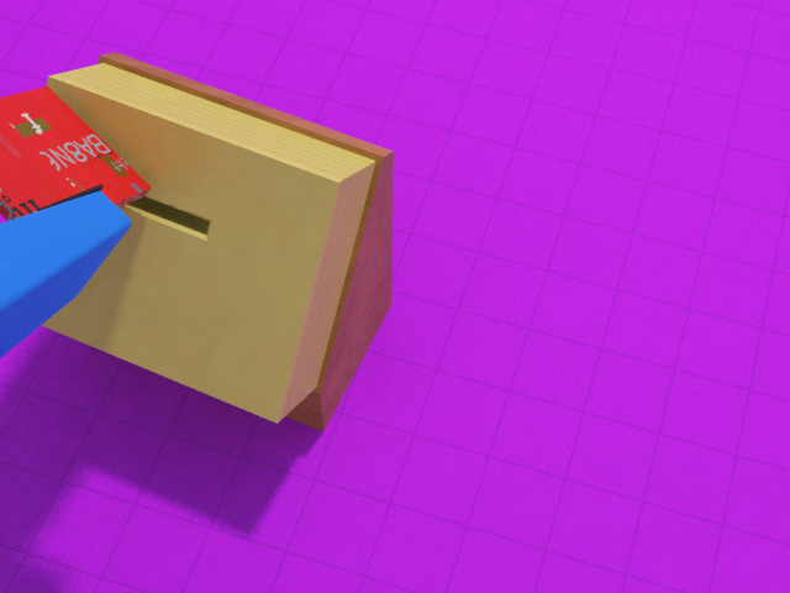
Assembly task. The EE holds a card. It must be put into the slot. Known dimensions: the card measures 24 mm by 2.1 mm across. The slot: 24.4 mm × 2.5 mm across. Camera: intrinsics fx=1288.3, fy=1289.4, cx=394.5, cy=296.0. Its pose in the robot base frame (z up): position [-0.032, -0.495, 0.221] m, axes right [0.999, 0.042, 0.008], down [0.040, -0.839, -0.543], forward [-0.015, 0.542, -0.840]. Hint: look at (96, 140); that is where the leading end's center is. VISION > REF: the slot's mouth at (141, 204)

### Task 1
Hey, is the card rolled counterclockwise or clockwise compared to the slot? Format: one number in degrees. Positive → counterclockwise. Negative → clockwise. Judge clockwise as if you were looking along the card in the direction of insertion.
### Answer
-25
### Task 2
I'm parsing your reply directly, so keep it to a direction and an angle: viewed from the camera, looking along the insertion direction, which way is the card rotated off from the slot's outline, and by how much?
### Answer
clockwise 25°
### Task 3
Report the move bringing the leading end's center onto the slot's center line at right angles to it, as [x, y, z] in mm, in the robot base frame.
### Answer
[6.8, -8.1, -6.6]
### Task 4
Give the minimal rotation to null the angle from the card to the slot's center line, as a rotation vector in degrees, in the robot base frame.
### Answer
[0, 0, 0]
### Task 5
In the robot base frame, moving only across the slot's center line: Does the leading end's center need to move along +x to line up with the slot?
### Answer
Yes
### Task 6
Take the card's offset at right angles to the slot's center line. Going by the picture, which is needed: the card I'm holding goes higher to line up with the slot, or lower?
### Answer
lower
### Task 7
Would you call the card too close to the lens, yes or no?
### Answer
No
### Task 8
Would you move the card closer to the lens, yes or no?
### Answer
Yes
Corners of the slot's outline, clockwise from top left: (79, 173), (207, 222), (204, 236), (77, 186)
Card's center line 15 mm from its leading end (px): (44, 158)
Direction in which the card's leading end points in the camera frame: [0.33, -0.29, 0.90]
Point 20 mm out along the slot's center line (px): (75, 234)
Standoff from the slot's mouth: 1.4 mm
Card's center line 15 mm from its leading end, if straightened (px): (44, 158)
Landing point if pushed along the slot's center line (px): (101, 139)
